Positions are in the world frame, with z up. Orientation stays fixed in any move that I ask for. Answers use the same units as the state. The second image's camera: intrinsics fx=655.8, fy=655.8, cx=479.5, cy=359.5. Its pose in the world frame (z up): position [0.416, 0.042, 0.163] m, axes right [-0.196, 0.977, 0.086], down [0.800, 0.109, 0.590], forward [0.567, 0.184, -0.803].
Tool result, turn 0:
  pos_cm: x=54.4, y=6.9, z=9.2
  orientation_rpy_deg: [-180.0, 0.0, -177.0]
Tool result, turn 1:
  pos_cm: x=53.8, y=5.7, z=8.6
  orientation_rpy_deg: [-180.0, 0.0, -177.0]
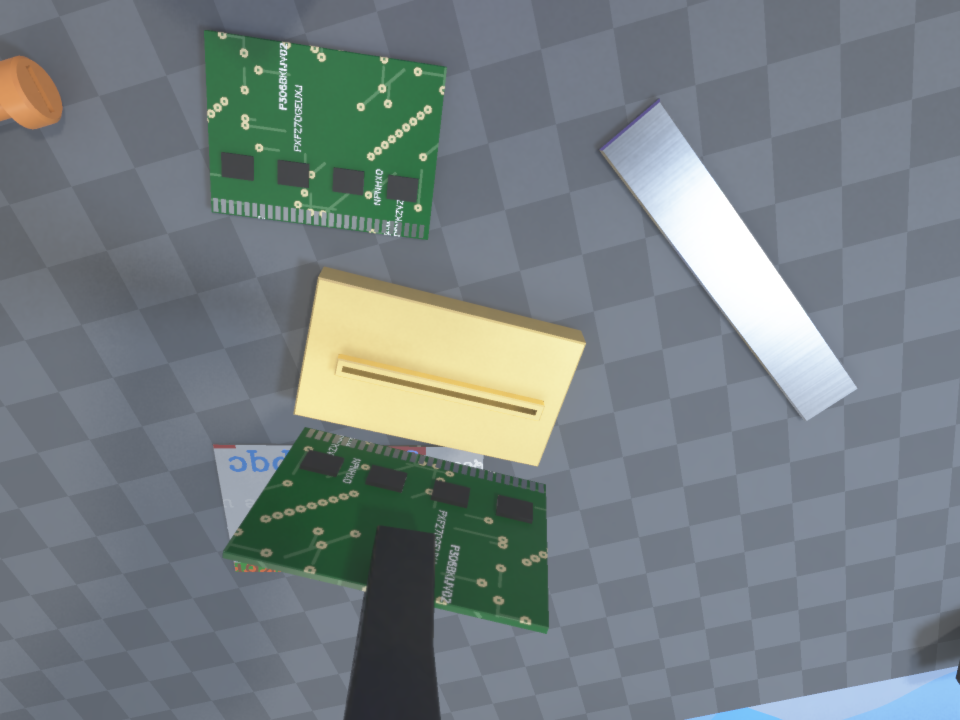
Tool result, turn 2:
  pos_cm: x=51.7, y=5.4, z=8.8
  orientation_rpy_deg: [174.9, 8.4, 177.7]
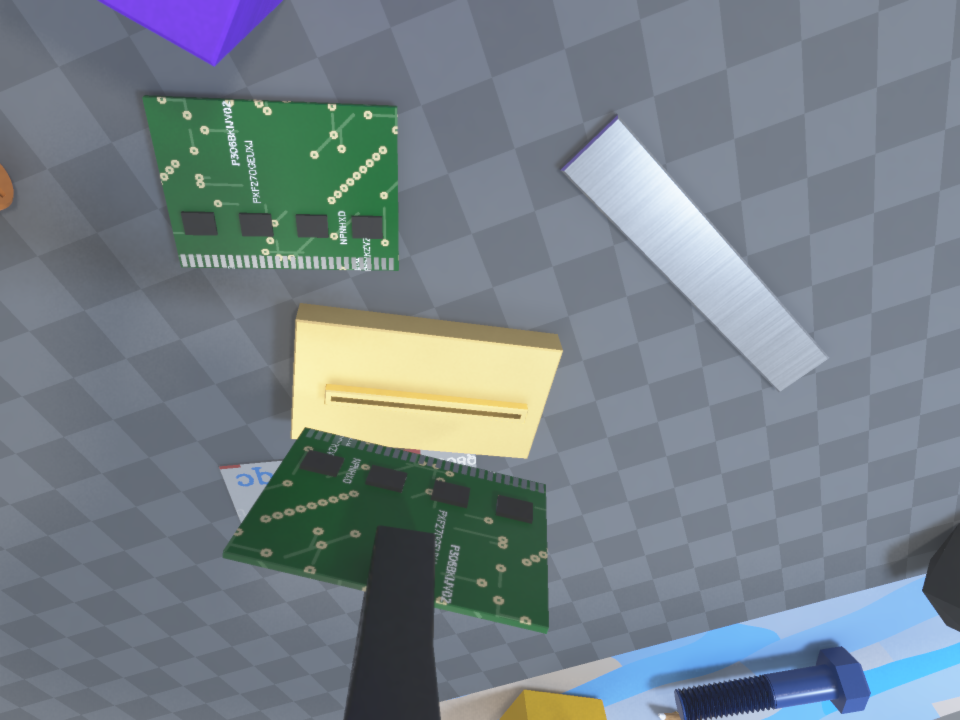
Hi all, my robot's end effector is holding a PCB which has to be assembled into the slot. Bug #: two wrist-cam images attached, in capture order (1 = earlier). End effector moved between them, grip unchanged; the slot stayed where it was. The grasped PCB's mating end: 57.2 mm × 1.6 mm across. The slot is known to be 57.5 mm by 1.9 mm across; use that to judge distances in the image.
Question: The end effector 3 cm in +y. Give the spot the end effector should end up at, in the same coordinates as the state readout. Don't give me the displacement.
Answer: x=51.7, y=8.4, z=8.8
